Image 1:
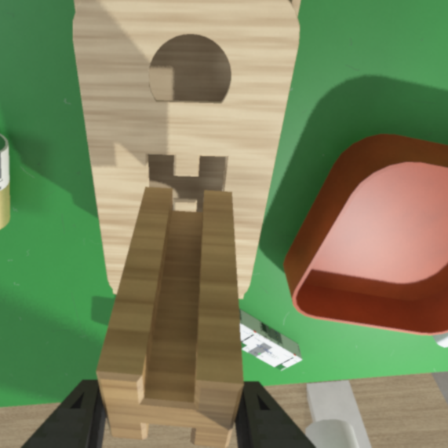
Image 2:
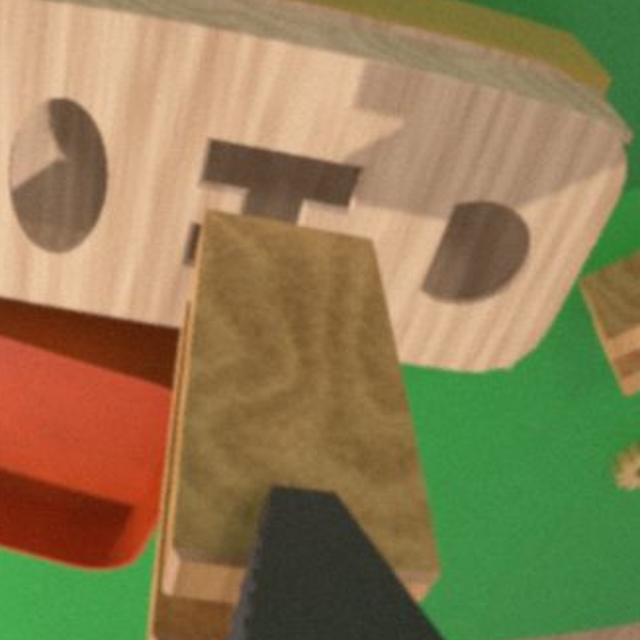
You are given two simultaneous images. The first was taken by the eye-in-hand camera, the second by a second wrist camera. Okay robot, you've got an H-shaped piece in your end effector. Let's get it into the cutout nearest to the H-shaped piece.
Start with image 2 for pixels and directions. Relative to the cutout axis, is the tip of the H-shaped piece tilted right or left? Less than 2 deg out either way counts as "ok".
ok

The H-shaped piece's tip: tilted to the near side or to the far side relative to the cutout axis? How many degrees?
Far side, 3 deg

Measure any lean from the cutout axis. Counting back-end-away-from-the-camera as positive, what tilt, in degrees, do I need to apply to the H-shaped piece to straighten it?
3 degrees

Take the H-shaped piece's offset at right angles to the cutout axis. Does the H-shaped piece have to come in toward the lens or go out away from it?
in
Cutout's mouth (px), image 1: (185, 189)
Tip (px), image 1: (187, 221)
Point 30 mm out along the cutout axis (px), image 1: (184, 228)
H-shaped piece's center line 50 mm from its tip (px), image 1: (178, 314)
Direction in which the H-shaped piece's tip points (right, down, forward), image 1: [0.09, -0.62, 0.78]
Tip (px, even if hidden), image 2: (271, 288)
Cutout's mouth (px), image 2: (271, 218)
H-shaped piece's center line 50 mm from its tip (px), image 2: (276, 463)
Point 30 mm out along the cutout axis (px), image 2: (271, 296)
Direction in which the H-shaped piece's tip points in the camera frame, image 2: [-0.01, -0.56, 0.83]
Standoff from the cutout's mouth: 26 mm
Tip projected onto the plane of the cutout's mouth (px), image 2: (271, 222)
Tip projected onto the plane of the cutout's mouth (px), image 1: (187, 188)

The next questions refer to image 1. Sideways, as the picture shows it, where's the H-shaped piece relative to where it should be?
Too far right

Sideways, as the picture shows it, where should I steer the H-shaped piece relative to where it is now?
Further left
